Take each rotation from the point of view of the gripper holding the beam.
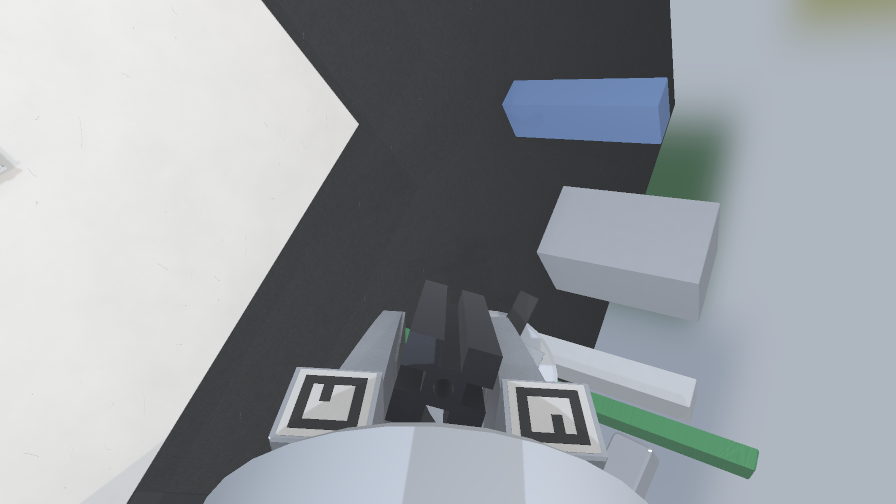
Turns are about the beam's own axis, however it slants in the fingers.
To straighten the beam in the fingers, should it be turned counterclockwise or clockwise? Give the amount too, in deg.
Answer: Counterclockwise, 13°
